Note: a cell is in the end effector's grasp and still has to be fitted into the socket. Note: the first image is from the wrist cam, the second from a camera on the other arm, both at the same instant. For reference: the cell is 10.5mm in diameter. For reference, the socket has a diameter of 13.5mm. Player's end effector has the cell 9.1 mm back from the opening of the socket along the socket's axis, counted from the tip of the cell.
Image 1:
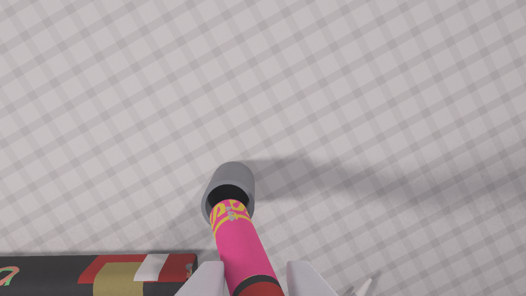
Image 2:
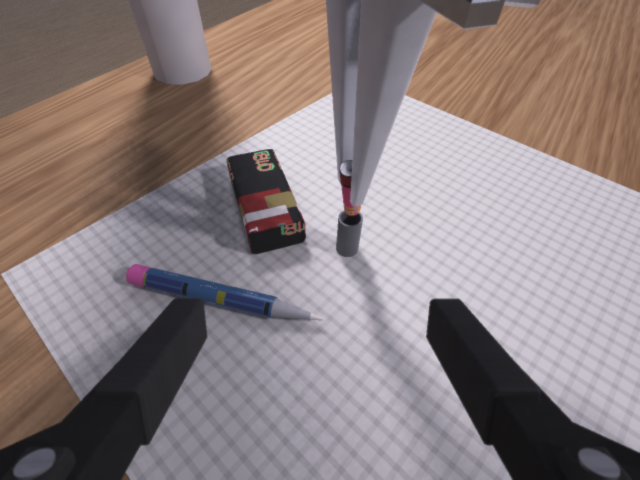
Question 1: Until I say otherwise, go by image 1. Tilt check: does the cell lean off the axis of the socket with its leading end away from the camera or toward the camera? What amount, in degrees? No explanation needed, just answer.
Toward, 9.7°
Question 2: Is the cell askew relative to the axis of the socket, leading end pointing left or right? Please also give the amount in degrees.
Left, 16.2°
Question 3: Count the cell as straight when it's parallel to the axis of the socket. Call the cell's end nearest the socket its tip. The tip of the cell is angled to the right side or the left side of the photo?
It is angled to the left side.
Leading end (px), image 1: (228, 215)
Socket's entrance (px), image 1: (227, 206)
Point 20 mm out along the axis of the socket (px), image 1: (222, 228)
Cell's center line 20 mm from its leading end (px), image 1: (243, 258)
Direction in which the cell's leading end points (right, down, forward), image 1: [-0.25, -0.35, 0.90]
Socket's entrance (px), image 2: (350, 217)
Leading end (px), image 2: (352, 208)
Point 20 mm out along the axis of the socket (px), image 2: (353, 194)
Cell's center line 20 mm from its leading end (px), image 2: (351, 192)
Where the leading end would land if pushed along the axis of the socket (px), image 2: (351, 218)
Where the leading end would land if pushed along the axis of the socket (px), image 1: (230, 206)
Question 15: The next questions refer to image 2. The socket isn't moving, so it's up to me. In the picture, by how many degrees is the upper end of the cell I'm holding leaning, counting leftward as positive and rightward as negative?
5.2°
